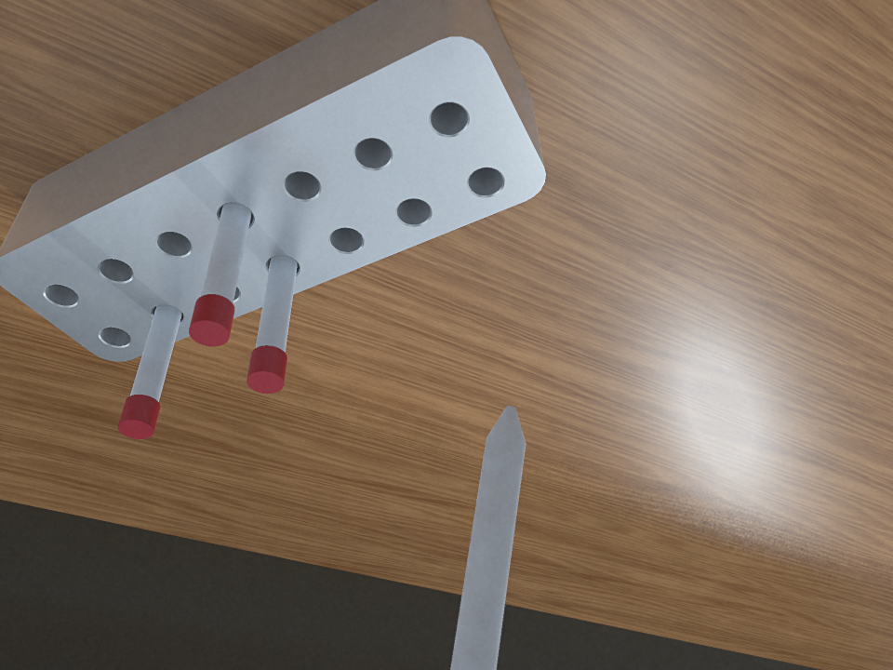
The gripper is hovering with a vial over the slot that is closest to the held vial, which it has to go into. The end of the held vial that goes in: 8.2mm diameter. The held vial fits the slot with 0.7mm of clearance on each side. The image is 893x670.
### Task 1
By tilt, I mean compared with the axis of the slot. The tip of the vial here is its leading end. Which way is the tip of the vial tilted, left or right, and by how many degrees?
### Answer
Right, 13.3 degrees
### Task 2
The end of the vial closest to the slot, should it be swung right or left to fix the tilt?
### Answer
It should be swung left.
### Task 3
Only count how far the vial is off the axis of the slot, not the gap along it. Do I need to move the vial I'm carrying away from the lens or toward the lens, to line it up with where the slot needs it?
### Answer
I need to move it away from the lens.
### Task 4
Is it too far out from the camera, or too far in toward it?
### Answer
Too far in toward the camera, 1.7 mm.
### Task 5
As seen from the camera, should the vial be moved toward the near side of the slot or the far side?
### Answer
far
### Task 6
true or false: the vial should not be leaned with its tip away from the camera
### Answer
false
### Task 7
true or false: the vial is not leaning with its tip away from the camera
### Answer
true
